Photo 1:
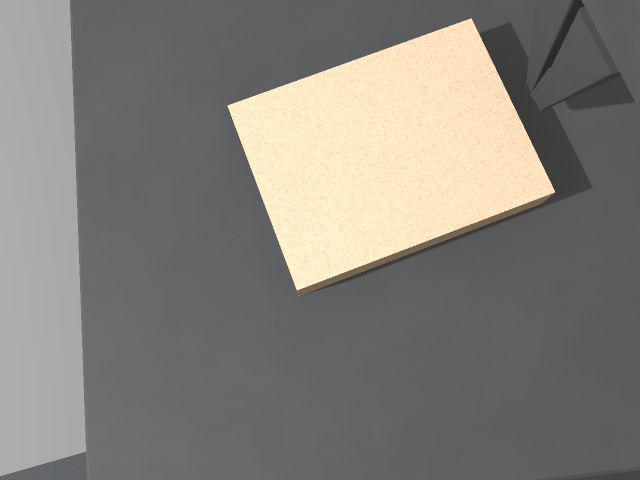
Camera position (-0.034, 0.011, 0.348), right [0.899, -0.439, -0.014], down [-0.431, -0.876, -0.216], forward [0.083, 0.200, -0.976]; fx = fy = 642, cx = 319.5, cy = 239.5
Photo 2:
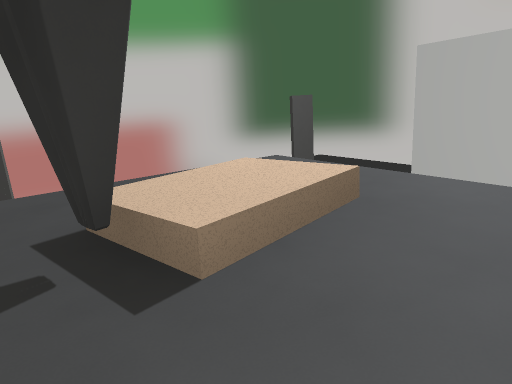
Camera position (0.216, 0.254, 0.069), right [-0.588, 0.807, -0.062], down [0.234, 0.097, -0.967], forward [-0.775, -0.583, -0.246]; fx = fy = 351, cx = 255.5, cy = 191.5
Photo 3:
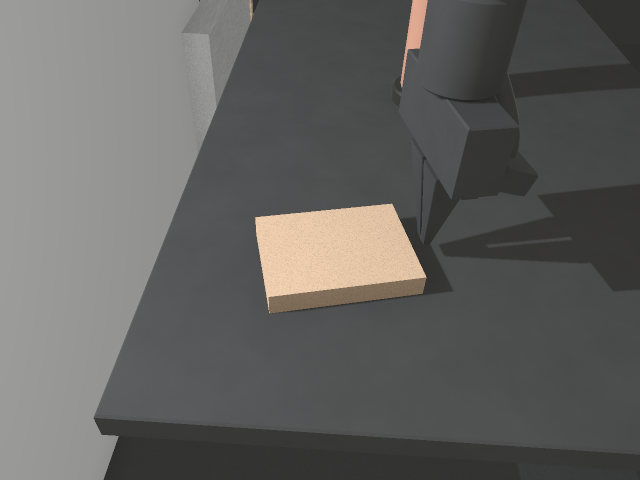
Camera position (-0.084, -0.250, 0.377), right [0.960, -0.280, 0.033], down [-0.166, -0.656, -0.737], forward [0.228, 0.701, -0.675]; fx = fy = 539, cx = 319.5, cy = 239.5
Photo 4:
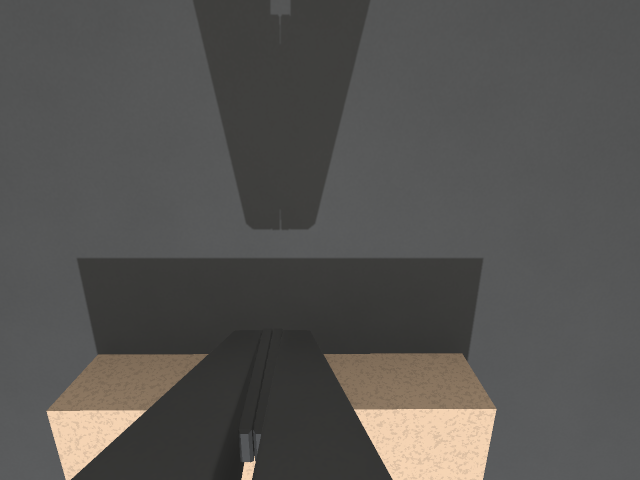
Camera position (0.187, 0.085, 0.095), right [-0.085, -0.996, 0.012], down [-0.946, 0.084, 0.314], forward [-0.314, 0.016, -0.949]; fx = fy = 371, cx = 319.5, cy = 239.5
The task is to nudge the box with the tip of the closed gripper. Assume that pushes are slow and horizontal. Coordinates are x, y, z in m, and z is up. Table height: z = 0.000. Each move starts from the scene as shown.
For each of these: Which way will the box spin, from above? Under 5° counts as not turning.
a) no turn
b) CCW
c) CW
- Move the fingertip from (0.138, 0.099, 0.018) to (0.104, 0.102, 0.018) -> a
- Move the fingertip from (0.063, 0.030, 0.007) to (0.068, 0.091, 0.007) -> b
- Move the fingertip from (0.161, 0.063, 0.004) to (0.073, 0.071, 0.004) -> c
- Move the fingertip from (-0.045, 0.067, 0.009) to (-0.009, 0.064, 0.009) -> b
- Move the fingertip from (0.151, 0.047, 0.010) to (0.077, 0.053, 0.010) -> c
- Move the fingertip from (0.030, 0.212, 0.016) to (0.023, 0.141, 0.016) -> b
